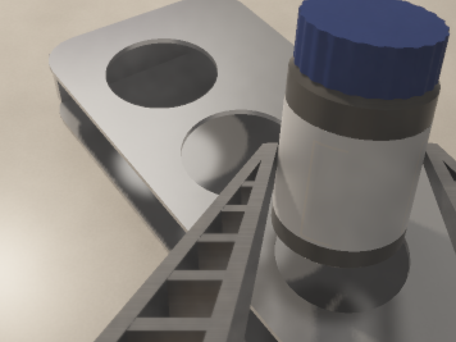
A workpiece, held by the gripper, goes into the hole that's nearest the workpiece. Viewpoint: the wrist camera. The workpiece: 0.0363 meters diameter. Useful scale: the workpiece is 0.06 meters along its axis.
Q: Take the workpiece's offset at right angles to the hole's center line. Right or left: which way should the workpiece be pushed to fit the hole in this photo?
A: It should be pushed to the right.

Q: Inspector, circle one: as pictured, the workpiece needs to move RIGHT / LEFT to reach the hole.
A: Right

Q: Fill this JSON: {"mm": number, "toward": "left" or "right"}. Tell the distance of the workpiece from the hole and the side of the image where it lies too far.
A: {"mm": 3, "toward": "left"}

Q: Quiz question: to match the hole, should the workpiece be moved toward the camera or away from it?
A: Toward it

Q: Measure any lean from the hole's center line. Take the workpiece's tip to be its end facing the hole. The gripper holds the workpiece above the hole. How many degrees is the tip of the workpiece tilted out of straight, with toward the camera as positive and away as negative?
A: +14°

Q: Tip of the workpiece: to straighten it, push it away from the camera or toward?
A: Away

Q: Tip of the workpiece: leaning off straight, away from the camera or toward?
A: Toward
